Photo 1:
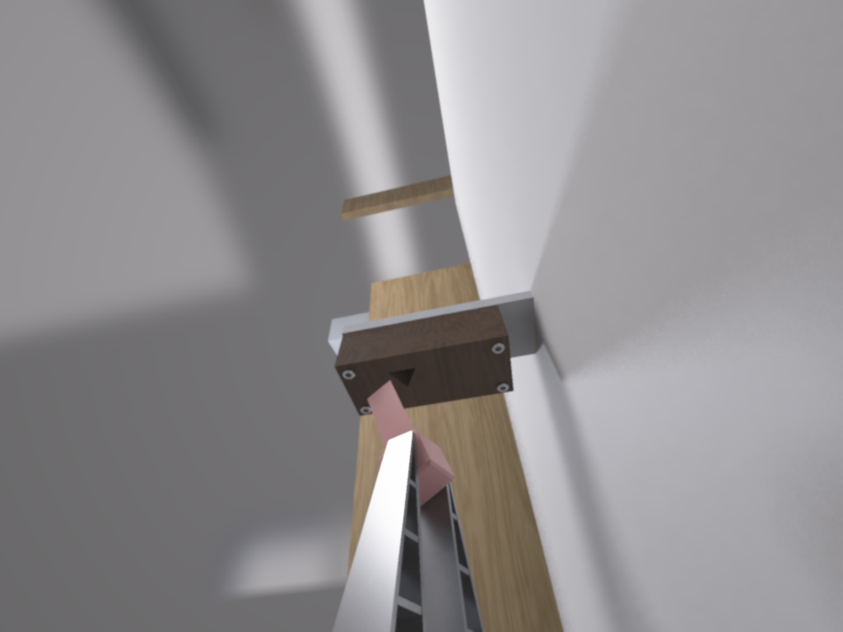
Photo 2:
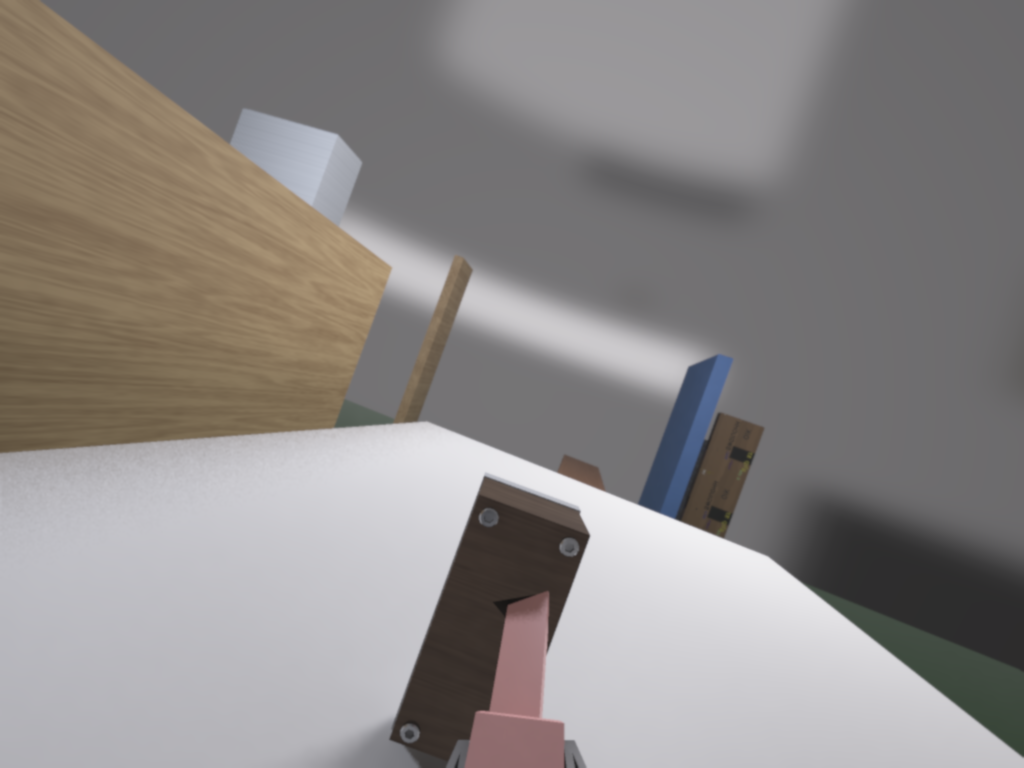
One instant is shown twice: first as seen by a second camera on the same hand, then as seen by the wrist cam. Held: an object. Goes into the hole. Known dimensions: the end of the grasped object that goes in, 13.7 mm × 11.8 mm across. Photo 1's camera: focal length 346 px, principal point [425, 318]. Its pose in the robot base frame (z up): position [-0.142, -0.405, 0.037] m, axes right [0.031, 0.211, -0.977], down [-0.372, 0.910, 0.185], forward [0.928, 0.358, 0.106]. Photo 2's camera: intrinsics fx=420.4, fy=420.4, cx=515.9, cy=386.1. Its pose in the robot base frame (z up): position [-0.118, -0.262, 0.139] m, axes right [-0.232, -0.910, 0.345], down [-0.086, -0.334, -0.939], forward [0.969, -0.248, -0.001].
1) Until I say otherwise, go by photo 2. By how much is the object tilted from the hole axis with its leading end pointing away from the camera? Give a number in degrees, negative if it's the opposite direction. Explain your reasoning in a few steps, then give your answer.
Leading end at [534, 606]
30 mm back along its center line: [523, 717]
If it were straight, that would be at [540, 678]
The difference has a component of 45.3 px away from the camera
At about 4.47 px/mm, that's 45.3 / 4.47 = 10.1 mm
Its back end leans asin(10.1 / 30) = 20° that way, so its leading end points toward the camera
So: -20
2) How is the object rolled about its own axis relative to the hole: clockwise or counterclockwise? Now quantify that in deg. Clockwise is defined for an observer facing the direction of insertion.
counterclockwise, 20 degrees
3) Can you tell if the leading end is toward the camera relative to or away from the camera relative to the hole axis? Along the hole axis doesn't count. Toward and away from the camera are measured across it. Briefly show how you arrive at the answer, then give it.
Photo 2: leading end at [534, 606], hole at [516, 610]
Photo 1: leading end at [383, 393], hole at [403, 376]
Let g be the gap along the axis, d the offset away from photo 2's camera, and s the offset to the right in photo 2
s ≈ 5.7 mm
In photo 2 it looks -1.0 mm out along the axis: 0.47 g + 0.88 d - 0.04 s = -1.0
In photo 1 it looks 8.2 mm out along the axis: 0.71 g - 0.43 d - 0.55 s = 8.2
Solving: g = 11.7 mm, d = -7.1 mm
So: toward
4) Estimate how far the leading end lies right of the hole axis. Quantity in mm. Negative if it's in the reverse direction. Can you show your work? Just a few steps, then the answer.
Leading end at [534, 606], hole at [516, 610]
Gap along the axis ≈ 11.6 mm
Pushed straight in, it lands at [533, 587]
Its miss has a component of 17.8 px right
Scale that way ≈ 3.12 px/mm
Offset = 17.8 / 3.12 = 5.7 mm
So: 5.7
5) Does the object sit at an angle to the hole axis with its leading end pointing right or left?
right
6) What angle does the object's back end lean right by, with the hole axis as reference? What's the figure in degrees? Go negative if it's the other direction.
-8
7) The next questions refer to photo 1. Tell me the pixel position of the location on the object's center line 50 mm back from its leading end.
[423, 485]
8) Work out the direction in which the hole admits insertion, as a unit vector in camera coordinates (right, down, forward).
[-0.02, -0.59, 0.81]
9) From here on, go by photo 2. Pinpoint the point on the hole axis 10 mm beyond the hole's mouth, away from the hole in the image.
[516, 628]
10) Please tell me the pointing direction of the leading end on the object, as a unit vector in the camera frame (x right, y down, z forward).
[0.13, -0.34, 0.93]
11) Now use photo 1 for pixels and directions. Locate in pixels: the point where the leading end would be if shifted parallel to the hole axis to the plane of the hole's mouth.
[385, 375]
